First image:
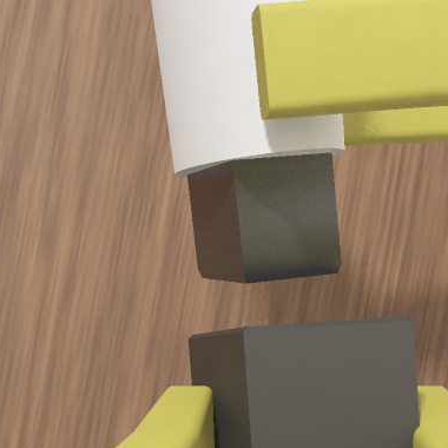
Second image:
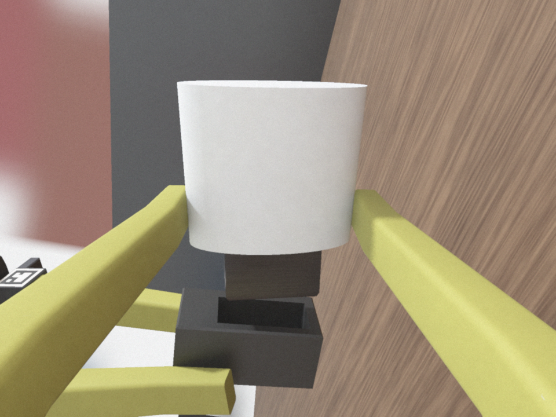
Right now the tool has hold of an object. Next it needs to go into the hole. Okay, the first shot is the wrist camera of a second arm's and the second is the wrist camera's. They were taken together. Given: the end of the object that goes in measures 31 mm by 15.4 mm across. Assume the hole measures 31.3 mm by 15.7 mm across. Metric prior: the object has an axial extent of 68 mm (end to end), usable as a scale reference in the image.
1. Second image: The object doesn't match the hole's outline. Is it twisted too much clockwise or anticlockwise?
anticlockwise
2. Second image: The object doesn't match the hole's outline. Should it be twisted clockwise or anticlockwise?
clockwise
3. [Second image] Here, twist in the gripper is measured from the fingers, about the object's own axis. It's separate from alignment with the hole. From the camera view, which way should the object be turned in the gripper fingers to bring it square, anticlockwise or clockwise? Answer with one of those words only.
clockwise
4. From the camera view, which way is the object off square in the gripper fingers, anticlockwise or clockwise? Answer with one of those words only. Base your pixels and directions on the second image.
anticlockwise
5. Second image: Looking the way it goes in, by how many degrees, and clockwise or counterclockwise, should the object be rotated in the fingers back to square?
It should be rotated 7.7° clockwise back to square.
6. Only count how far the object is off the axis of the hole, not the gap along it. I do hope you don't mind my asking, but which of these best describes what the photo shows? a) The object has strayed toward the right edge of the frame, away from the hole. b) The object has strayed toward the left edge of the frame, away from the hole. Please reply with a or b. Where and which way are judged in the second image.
a
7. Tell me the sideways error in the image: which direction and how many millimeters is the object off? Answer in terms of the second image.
Right, 1 mm
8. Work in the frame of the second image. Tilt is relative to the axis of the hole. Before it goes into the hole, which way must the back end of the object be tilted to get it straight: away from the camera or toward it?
The back end must be tilted 2.3° toward the camera.
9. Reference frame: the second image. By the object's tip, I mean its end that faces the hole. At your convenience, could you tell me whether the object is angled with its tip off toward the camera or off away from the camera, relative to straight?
Toward
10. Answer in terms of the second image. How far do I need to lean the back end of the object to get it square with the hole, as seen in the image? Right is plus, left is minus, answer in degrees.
6.9°
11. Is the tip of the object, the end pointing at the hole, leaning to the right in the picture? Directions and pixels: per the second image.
Yes
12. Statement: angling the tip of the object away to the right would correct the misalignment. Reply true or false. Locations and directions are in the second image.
false
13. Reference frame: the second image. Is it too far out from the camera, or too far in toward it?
Too far out from the camera, 2 mm.
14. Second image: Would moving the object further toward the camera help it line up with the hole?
Yes
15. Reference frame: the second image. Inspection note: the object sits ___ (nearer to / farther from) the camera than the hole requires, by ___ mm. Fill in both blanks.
Farther from, 2 mm
